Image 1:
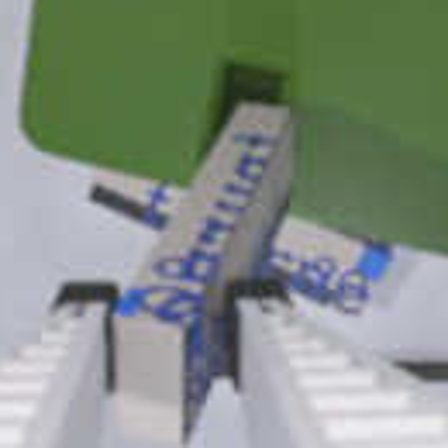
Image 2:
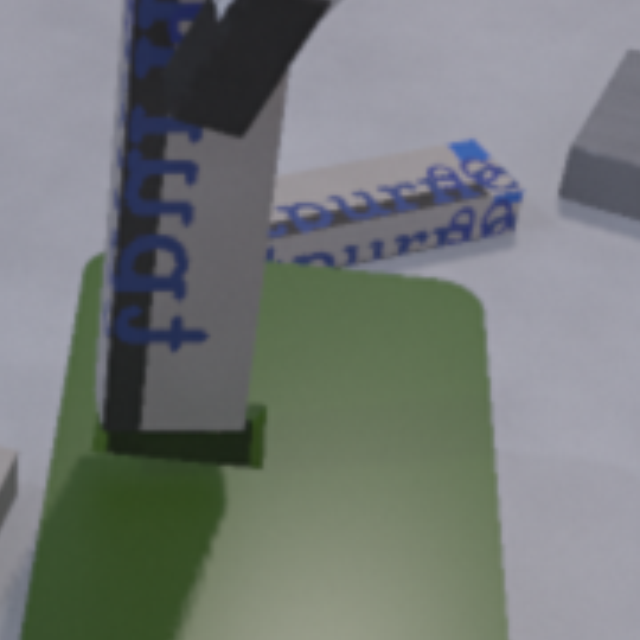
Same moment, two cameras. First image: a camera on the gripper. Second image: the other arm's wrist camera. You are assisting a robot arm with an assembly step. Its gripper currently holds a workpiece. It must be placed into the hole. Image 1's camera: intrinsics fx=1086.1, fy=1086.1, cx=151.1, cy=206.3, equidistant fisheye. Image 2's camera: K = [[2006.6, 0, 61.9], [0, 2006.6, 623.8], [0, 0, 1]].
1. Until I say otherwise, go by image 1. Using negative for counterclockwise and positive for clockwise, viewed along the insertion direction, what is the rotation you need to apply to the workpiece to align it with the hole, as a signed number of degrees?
+11°
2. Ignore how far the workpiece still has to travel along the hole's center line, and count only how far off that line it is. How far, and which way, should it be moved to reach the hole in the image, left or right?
6.5 mm left
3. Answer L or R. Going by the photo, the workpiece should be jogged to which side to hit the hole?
L
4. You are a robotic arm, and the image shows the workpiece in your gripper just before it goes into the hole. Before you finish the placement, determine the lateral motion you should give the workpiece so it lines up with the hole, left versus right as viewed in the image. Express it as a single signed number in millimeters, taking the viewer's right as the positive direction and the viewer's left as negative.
-6.5 mm
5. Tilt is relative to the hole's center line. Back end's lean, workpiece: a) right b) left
b
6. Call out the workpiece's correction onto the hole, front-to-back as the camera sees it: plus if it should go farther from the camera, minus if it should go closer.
-1.9 mm
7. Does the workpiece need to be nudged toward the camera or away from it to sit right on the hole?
Toward it
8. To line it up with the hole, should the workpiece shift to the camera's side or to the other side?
the camera's side
